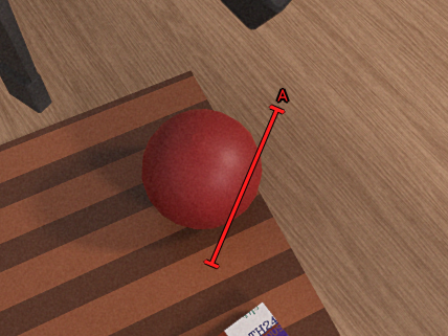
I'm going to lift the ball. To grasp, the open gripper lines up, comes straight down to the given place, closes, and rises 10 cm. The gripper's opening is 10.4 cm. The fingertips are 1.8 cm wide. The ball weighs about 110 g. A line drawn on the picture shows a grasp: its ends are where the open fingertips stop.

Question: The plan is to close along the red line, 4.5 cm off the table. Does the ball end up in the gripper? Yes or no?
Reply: No
